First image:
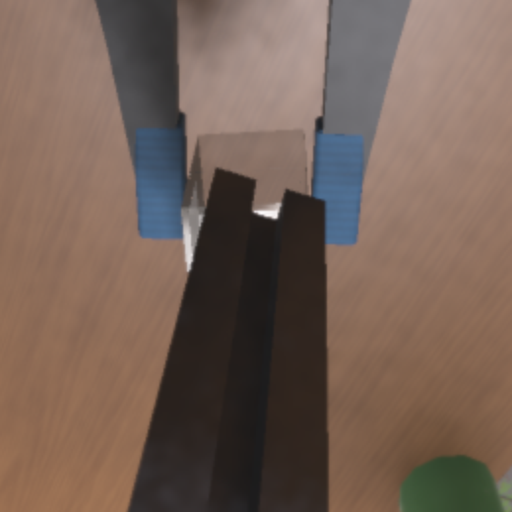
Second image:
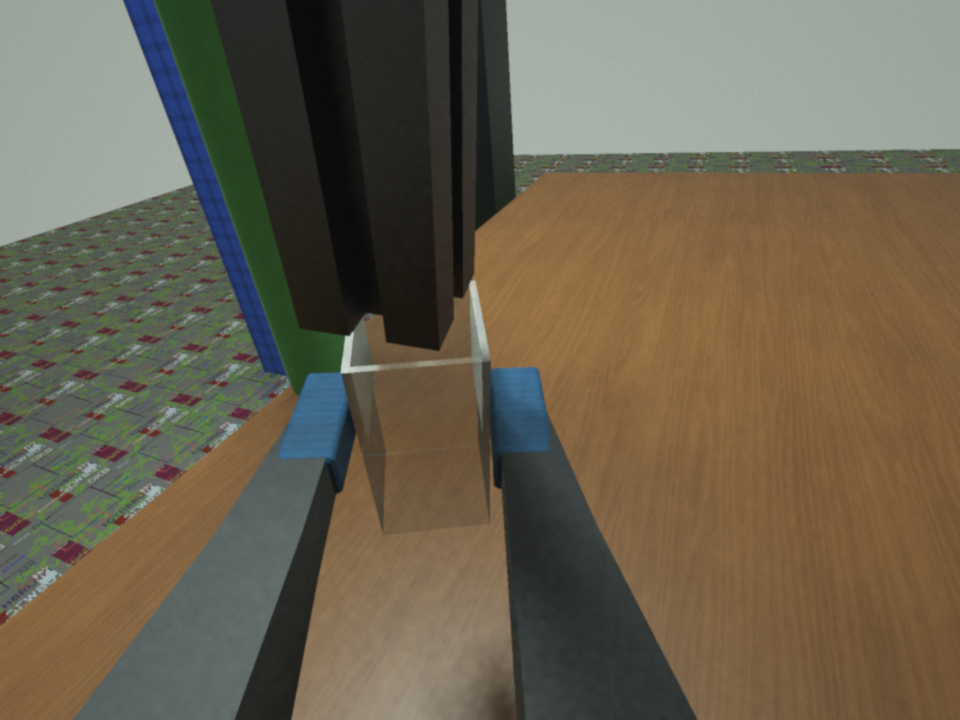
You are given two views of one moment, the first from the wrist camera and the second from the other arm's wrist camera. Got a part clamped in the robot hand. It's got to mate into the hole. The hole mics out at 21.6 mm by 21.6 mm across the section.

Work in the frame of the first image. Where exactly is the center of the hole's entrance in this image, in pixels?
(248, 267)
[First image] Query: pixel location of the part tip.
(255, 238)
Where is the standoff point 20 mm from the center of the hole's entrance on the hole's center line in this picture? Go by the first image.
(245, 309)
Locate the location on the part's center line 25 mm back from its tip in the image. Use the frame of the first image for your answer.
(247, 295)
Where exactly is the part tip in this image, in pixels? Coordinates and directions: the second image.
(393, 298)
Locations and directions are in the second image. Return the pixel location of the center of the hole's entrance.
(415, 322)
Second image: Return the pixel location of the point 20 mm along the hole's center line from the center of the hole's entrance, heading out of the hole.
(402, 217)
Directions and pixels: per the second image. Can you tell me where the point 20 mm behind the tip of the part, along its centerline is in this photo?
(378, 162)
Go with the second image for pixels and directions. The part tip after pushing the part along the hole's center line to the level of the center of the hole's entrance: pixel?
(402, 359)
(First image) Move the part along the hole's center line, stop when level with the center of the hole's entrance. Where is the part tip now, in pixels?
(257, 215)
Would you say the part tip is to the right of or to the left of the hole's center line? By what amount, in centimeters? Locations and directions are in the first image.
0.09 cm right
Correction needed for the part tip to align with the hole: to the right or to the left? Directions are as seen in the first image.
Left
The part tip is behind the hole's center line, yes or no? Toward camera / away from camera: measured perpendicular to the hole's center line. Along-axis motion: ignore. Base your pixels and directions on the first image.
No
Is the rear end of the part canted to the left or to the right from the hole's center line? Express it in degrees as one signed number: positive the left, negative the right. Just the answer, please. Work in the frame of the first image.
2
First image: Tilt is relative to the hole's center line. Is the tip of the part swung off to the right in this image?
Yes.
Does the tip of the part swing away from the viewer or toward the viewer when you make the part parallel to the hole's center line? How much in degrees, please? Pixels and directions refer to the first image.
1 degree away
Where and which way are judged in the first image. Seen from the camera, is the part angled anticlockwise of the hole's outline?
No
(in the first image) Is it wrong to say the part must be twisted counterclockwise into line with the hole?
No
